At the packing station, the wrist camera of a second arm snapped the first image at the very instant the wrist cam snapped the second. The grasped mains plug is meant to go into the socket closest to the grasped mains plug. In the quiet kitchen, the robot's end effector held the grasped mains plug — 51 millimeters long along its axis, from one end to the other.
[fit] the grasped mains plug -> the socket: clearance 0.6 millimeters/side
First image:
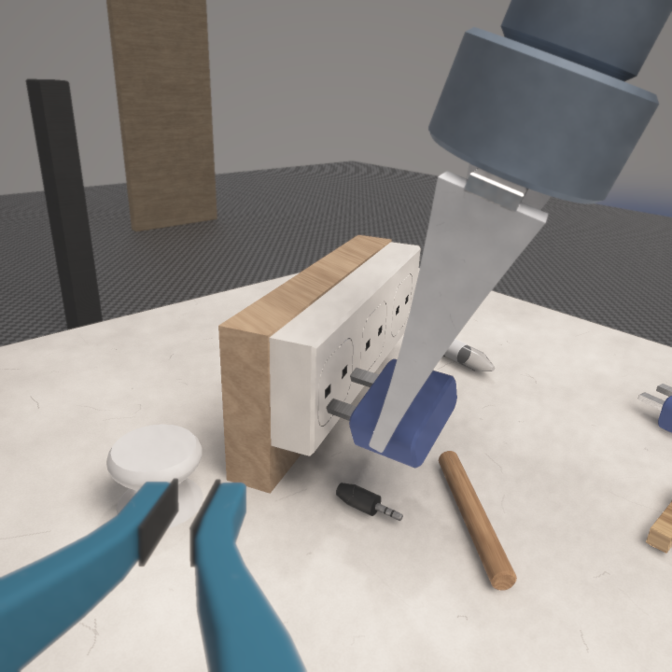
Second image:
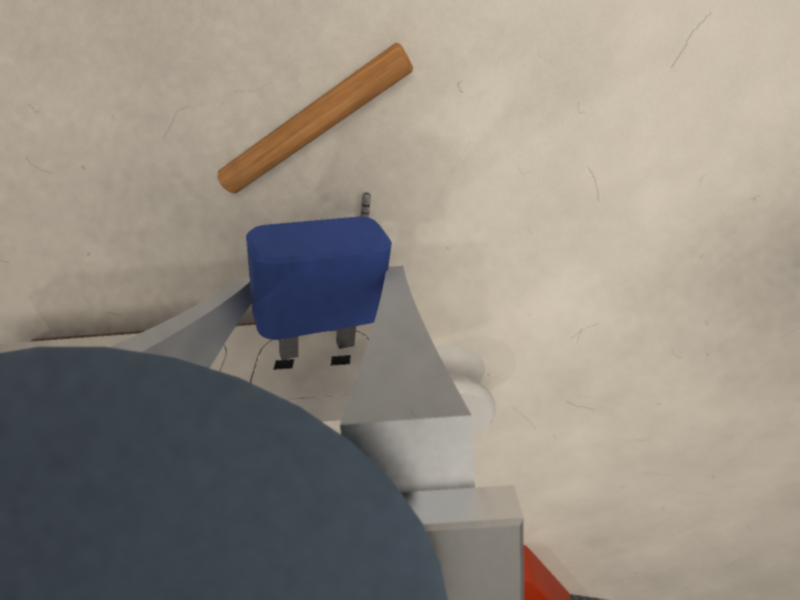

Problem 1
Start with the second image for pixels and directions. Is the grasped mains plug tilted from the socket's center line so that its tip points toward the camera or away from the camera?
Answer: away
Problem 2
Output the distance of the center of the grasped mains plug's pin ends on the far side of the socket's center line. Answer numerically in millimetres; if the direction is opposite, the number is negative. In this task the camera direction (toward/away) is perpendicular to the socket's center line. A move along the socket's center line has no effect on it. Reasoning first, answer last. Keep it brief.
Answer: The second image: tip at (317, 350), socket at (312, 362)
The first image: tip at (341, 389), socket at (336, 381)
Let g be the gap along the axis, d the offset away from the second image's camera, and s the offset to the right in the second image
s ≈ 3.0 mm
In the second image it looks 3.8 mm out along the axis: 0.74 g + 0.68 d - 0.01 s = 3.8
In the first image it looks 3.3 mm across the axis (down is positive): 0.68 d + 0.73 s = 3.3
Solving: g = 3.7 mm, d = 1.6 mm
So: 1.6
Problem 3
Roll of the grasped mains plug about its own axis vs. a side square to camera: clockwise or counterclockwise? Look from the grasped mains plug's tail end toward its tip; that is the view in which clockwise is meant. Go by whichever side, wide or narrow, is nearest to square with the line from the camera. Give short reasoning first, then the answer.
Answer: Across its tip, its midline runs from (280, 357) to (352, 343)
Square to the camera, that would run from (279, 350) to (354, 350)
So it's rolled about 16° counterclockwise
So: counterclockwise
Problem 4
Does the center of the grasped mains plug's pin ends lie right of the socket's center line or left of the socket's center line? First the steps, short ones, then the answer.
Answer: Tip at (317, 350), socket at (312, 362)
Gap along the axis ≈ 3.7 mm
Pushed straight in, it lands at (319, 357)
Its miss has a component of 8.1 px right
Scale that way ≈ 2.65 px/mm
Offset = 8.1 / 2.65 = 3.1 mm
So: right
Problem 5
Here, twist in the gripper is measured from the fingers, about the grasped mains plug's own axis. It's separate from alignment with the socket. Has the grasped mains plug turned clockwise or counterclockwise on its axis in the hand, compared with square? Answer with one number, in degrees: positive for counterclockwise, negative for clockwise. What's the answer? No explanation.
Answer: 22
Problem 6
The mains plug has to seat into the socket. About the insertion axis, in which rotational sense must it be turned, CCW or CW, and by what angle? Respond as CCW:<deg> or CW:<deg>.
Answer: CW:22
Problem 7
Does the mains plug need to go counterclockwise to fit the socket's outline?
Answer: No
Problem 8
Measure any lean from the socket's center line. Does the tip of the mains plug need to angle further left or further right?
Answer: Further right
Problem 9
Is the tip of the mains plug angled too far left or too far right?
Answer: Too far left
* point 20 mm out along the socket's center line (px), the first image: (375, 389)
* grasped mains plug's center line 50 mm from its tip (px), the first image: (435, 421)
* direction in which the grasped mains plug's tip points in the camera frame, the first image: [-0.83, -0.24, 0.50]
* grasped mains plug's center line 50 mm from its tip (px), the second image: (320, 238)
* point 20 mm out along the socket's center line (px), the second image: (301, 322)
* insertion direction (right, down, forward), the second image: [0.08, 0.79, 0.60]
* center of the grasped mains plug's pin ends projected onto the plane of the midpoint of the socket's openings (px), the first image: (334, 387)
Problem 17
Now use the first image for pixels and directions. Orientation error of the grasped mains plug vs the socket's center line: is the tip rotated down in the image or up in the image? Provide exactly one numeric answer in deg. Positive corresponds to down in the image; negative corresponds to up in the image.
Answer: -5
